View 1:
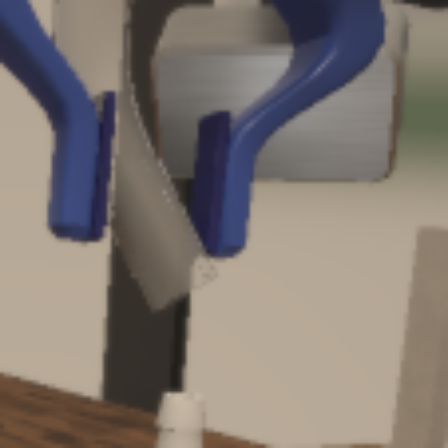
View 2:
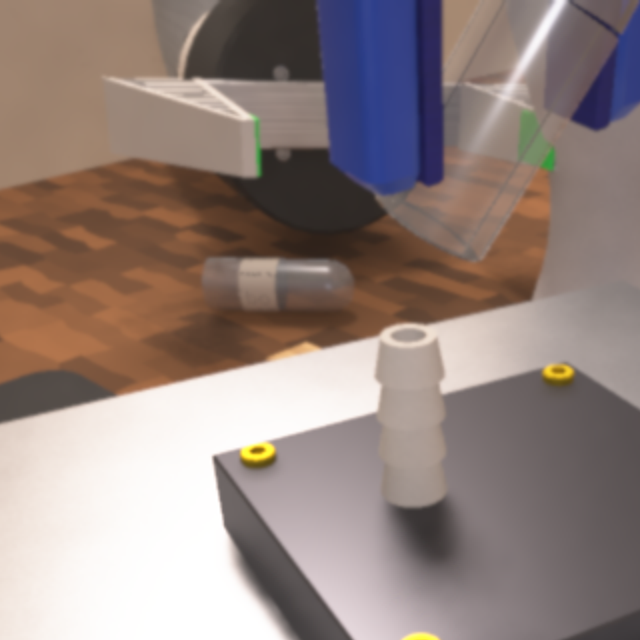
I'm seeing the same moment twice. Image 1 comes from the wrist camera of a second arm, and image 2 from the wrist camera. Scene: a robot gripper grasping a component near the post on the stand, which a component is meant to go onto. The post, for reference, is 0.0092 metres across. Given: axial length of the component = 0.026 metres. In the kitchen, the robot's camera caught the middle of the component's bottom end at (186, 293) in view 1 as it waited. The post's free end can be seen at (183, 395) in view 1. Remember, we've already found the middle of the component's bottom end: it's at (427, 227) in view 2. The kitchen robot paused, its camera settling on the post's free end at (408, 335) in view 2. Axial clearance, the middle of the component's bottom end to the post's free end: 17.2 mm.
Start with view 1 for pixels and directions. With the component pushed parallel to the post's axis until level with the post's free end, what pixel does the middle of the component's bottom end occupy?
(178, 387)
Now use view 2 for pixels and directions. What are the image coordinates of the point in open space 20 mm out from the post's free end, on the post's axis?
(402, 173)
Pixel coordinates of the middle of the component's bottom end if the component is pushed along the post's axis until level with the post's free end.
(431, 372)
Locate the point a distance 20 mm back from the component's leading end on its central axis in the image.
(530, 53)
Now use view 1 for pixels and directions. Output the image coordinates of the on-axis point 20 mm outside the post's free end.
(192, 282)
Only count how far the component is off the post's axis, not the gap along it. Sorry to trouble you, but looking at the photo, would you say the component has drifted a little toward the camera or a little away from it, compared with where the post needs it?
away
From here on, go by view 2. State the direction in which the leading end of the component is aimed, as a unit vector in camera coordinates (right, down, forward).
[-0.52, 0.74, 0.42]
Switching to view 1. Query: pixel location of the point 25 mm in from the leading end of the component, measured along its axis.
(121, 171)
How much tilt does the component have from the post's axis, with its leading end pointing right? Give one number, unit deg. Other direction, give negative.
32
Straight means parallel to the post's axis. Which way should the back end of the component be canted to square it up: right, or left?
It should be canted right.
